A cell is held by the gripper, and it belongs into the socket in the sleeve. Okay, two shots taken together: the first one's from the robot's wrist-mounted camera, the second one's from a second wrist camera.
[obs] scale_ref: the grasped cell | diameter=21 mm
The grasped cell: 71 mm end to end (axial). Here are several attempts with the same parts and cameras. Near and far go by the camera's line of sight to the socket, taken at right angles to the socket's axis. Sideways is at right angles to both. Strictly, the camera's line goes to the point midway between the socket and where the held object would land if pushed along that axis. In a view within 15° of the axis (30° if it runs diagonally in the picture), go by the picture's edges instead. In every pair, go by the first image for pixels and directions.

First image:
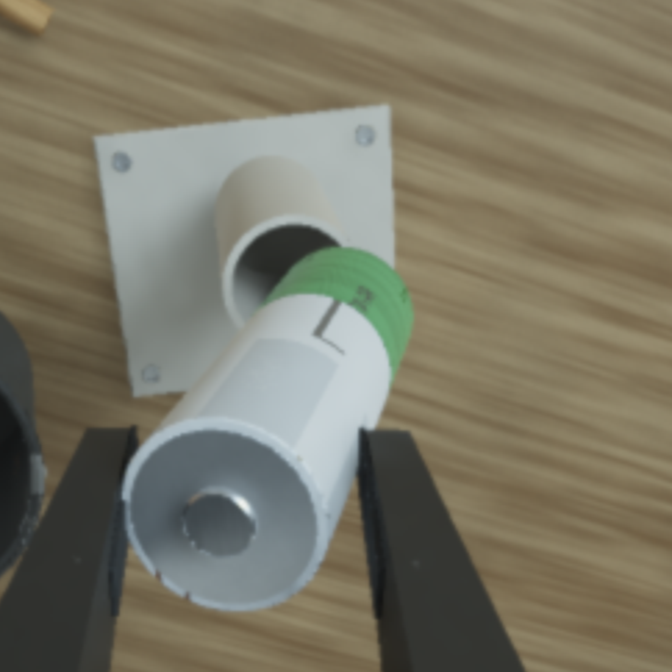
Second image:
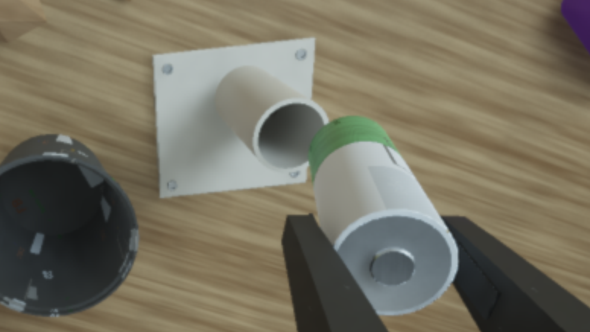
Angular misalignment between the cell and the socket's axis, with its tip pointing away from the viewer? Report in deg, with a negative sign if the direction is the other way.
7
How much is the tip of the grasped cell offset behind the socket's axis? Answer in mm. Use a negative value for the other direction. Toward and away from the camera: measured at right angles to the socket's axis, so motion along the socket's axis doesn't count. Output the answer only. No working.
-2
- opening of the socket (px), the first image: (292, 285)
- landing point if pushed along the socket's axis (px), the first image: (321, 261)
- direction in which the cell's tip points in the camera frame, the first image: [0.26, -0.42, 0.87]

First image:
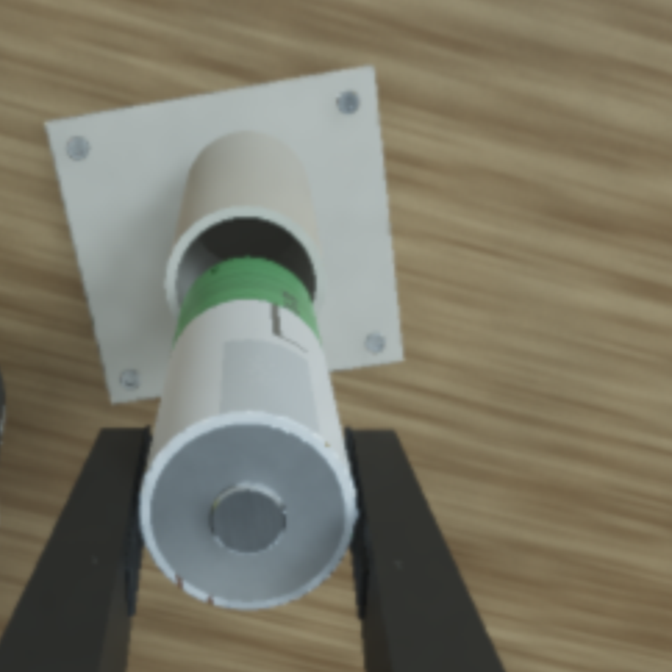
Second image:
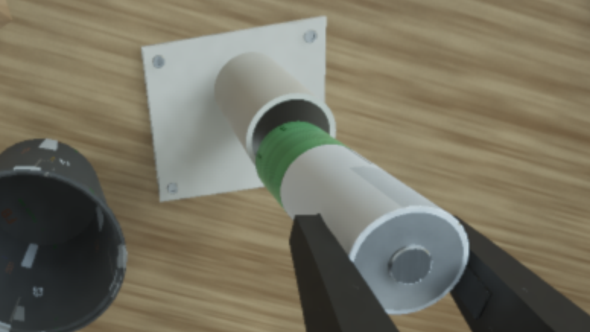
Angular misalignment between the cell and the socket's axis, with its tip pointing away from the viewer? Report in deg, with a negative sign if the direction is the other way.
5
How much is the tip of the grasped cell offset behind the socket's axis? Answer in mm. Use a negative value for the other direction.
5
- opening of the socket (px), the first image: (245, 286)
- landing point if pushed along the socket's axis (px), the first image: (247, 316)
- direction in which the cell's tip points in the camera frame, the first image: [0.01, -0.40, 0.92]

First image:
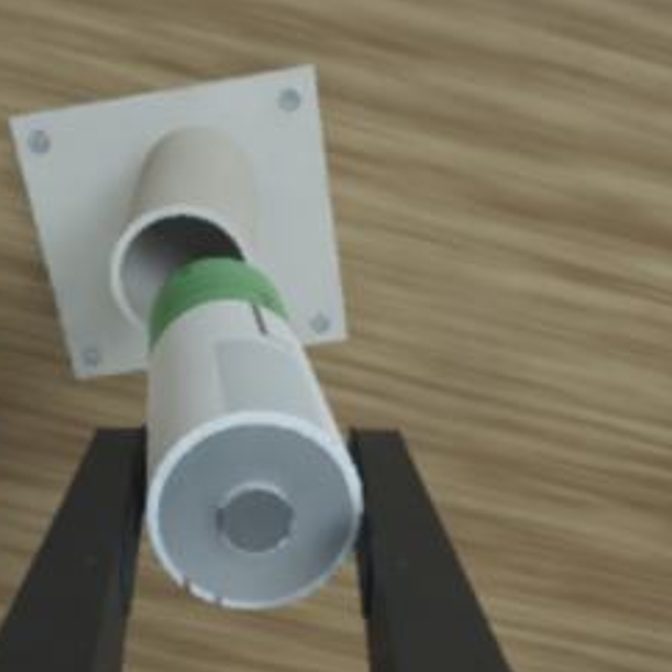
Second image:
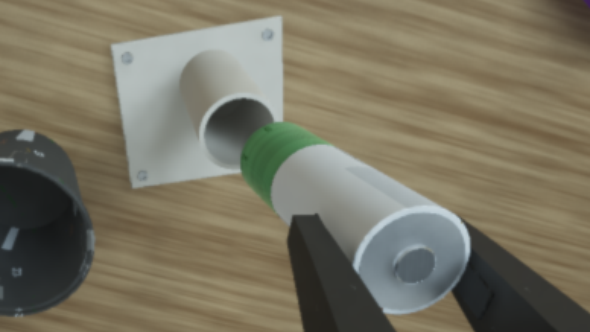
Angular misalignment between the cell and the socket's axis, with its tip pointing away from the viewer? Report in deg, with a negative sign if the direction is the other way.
8
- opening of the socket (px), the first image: (183, 277)
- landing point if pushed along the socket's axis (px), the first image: (221, 278)
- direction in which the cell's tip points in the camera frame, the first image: [-0.06, -0.40, 0.91]

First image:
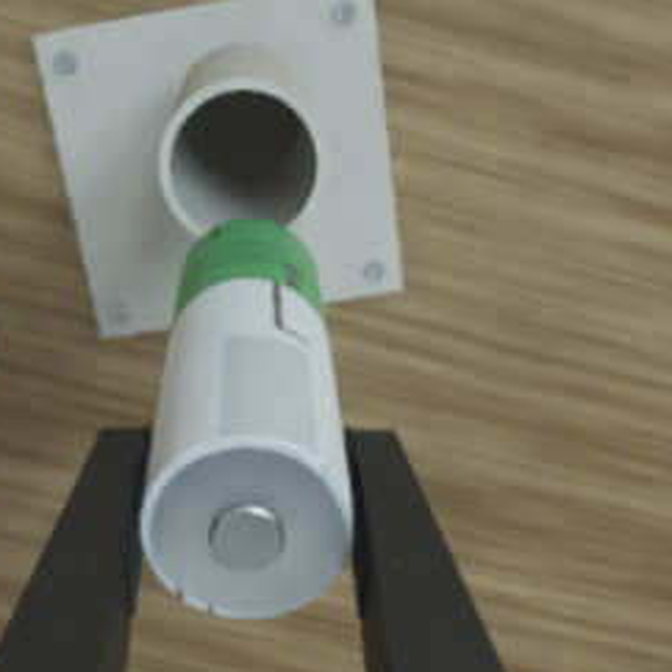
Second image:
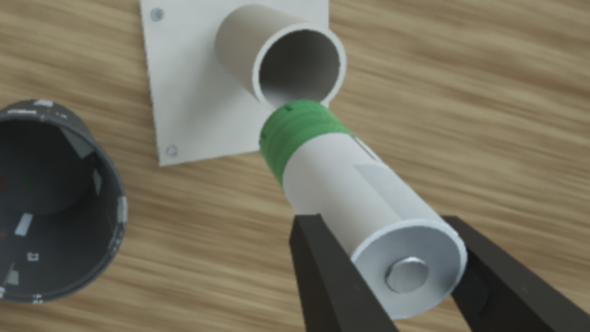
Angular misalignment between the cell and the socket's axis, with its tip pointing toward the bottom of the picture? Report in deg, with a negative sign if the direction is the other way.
-4
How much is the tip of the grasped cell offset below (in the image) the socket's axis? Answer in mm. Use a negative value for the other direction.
17
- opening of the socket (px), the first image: (243, 167)
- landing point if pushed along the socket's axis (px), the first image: (249, 279)
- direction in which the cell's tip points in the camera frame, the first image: [0.02, -0.50, 0.86]

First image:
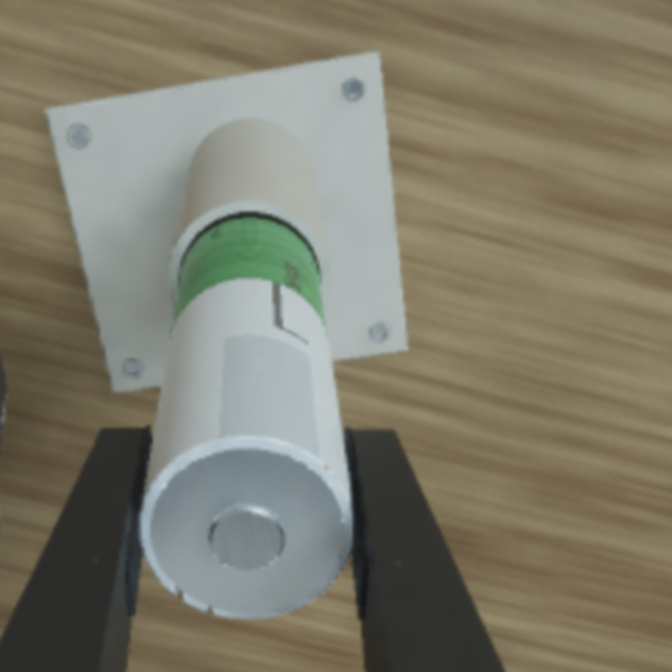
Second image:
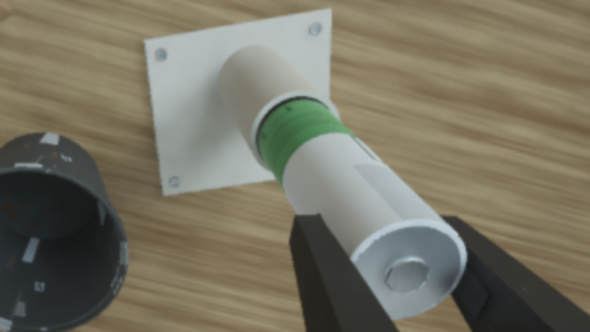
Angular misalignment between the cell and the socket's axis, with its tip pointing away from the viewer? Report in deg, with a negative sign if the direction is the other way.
0
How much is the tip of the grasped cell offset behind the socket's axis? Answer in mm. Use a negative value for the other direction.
0
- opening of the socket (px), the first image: (249, 281)
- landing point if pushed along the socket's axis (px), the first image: (249, 281)
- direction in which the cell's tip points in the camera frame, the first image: [0.02, -0.50, 0.86]

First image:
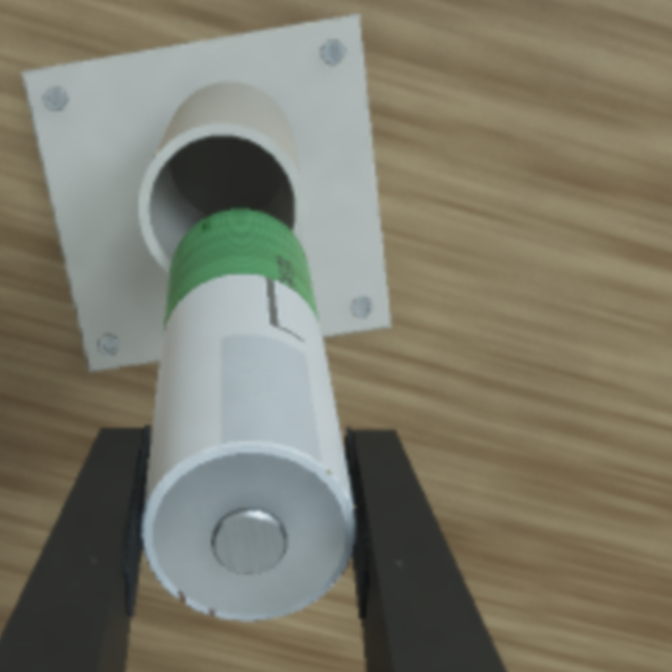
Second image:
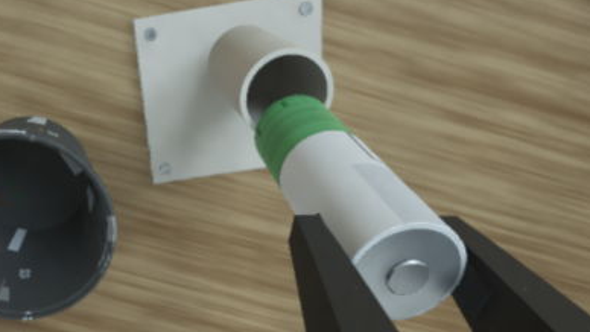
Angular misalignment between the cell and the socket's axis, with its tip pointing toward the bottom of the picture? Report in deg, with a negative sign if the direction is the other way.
-6
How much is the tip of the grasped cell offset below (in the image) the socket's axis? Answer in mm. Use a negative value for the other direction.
10
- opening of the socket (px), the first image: (222, 211)
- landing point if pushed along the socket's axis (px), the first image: (239, 275)
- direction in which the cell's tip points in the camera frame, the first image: [-0.01, -0.53, 0.85]
